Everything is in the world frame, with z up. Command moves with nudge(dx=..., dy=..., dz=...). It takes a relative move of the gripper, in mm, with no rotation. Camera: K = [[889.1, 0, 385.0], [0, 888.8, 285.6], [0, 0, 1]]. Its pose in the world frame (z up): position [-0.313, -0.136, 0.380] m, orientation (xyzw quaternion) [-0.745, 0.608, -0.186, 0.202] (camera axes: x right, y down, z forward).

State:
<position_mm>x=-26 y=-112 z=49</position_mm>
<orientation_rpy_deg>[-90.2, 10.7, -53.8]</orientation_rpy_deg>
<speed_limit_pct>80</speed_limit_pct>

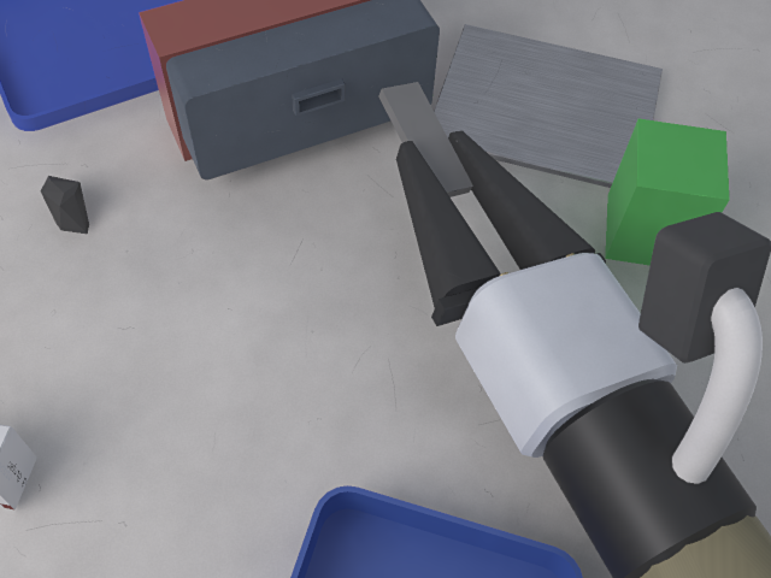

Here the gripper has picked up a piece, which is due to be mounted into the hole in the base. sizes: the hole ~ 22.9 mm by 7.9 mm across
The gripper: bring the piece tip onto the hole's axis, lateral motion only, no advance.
nudge(dx=-22, dy=31, dz=-3)
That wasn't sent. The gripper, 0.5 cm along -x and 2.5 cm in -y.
nudge(dx=-5, dy=-25, dz=0)
